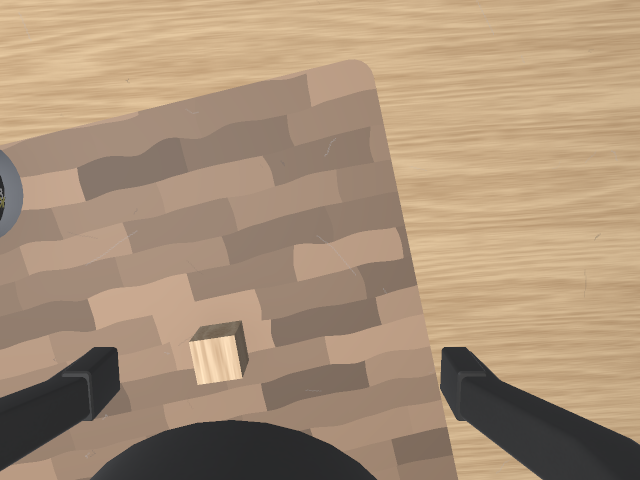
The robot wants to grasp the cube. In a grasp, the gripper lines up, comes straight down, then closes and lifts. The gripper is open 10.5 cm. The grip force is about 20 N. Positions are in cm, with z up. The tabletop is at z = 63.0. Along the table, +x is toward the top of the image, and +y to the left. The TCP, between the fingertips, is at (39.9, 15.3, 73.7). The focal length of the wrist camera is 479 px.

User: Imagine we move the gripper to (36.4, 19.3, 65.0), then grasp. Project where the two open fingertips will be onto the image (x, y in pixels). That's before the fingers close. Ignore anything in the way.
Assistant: (114, 362) and (317, 362)

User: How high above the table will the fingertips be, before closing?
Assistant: 2.0 cm

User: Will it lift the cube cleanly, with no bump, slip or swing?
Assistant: Yes
